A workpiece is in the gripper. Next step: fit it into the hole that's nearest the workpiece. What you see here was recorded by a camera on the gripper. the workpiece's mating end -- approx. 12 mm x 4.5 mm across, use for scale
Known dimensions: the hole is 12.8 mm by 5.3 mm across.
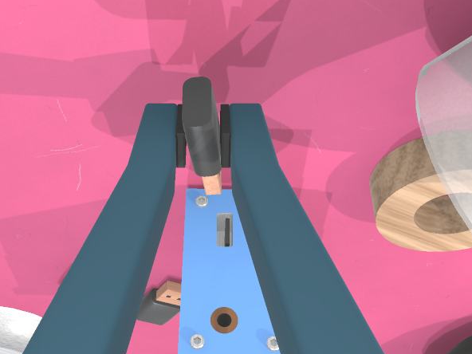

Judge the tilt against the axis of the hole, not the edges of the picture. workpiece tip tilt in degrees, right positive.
8.0

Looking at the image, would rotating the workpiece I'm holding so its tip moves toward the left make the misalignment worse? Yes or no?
No

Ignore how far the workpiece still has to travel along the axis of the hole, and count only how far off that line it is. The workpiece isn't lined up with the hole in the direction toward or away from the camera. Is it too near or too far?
Too near

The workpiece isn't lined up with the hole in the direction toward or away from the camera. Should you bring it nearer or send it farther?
Farther

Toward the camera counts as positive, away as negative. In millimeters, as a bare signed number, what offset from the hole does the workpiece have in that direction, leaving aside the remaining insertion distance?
3.5

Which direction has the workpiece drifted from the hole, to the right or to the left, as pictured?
It has drifted to the left.

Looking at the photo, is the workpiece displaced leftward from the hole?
Yes
